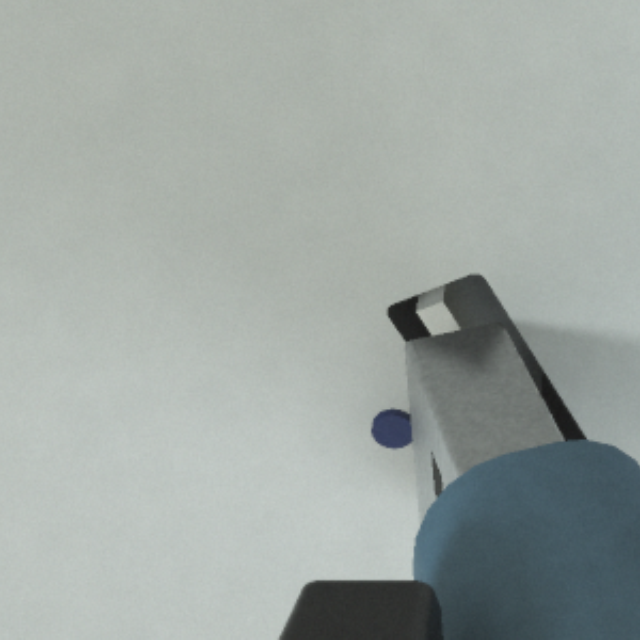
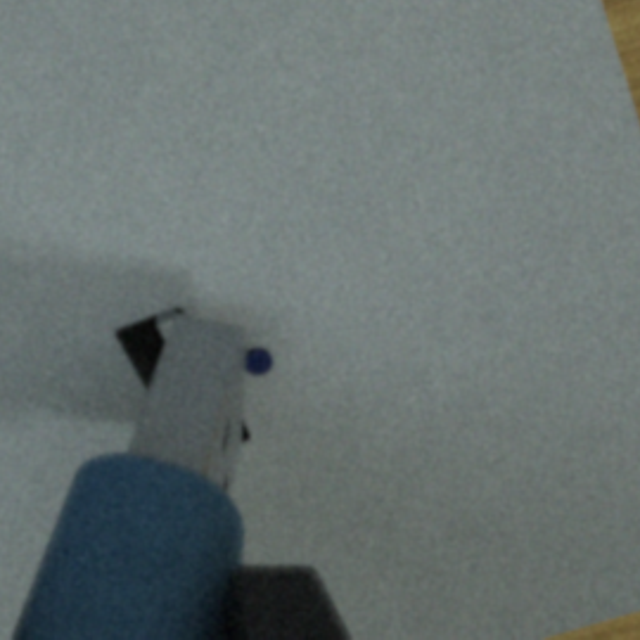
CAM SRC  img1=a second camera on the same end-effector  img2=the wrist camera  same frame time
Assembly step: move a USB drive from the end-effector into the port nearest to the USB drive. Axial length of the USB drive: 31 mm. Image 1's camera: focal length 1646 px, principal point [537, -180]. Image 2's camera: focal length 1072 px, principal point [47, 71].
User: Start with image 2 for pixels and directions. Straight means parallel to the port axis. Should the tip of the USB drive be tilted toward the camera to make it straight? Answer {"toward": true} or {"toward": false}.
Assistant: {"toward": false}

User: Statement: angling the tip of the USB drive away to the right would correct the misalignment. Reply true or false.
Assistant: false

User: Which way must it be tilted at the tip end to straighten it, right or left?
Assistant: left

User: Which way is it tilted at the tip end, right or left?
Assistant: right

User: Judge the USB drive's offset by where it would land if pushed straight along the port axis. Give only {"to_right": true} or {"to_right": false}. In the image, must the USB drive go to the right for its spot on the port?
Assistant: {"to_right": false}

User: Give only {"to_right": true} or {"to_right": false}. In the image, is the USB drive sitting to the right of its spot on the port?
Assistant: {"to_right": true}

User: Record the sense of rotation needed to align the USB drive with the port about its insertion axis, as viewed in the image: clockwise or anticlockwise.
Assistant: anticlockwise

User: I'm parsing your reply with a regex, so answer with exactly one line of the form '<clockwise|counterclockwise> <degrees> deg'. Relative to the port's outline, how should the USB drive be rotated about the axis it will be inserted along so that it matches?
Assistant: counterclockwise 25 deg

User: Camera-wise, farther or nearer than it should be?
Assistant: Nearer

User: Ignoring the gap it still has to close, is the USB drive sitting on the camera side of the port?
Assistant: Yes
